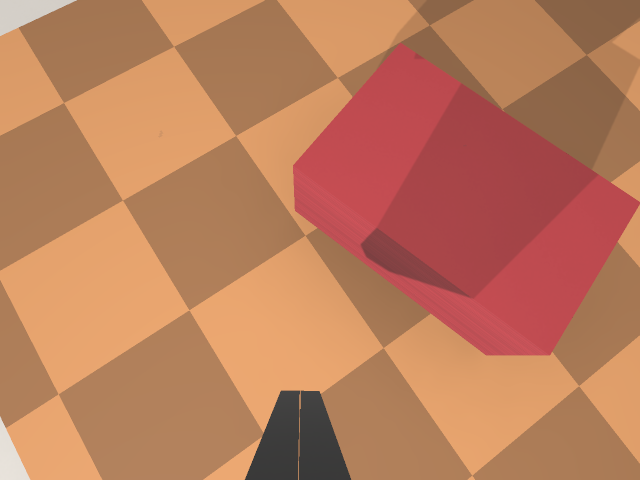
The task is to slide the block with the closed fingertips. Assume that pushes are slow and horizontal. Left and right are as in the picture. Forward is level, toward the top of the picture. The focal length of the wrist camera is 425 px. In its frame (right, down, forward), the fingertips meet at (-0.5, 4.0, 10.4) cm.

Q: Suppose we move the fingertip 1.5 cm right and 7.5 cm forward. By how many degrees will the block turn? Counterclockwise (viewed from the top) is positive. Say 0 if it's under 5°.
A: -27

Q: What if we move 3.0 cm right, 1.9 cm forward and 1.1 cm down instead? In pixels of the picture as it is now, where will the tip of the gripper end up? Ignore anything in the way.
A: (407, 327)

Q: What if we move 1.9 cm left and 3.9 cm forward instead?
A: (229, 247)

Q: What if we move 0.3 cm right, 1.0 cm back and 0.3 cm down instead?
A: (310, 446)
